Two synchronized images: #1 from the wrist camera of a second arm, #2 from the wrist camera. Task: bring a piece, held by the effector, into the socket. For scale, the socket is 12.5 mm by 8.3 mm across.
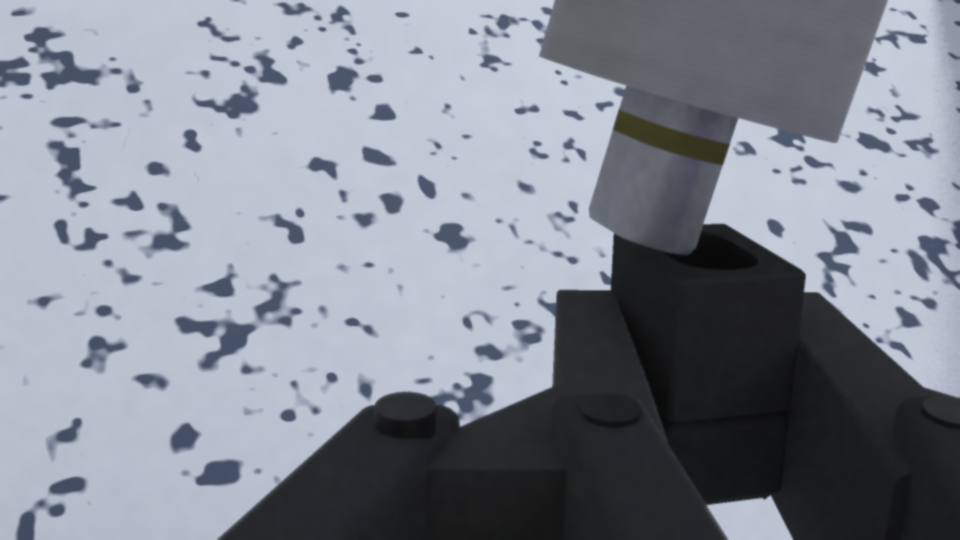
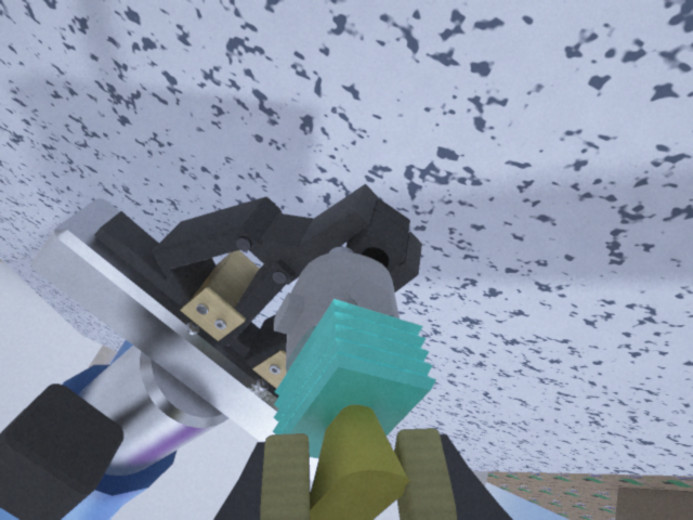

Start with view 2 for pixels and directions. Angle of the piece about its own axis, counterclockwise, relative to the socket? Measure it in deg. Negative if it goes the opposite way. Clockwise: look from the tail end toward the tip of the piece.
+7

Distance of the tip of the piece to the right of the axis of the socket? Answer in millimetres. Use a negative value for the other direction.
-8.8

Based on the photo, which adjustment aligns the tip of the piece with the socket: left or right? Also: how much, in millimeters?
right, 8.8 mm

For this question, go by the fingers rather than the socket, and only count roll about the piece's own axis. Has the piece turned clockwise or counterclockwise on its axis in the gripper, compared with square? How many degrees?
clockwise, 24°

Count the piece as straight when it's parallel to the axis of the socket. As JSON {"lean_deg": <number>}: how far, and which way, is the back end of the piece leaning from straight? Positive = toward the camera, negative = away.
{"lean_deg": -4}

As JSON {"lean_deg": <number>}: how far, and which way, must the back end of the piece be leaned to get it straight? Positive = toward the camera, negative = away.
{"lean_deg": 4}

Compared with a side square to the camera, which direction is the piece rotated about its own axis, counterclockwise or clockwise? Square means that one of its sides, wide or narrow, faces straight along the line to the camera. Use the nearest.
clockwise

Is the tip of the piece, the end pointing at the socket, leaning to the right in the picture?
No

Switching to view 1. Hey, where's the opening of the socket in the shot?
(704, 249)

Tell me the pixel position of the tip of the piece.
(638, 233)

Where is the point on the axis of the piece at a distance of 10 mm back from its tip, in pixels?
(672, 127)

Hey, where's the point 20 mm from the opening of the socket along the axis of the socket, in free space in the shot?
(721, 38)

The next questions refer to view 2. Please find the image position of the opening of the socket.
(369, 265)

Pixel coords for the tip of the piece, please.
(337, 262)

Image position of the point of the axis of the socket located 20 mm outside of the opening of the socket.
(358, 309)

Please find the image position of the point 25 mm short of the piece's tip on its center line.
(342, 330)

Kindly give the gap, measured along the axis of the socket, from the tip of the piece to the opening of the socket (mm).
3.0 mm

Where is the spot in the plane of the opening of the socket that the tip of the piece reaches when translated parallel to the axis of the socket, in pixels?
(339, 257)

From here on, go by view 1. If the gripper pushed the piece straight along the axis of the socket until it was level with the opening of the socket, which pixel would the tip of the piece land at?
(636, 264)

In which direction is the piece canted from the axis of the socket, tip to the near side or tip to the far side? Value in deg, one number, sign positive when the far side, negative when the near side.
-8
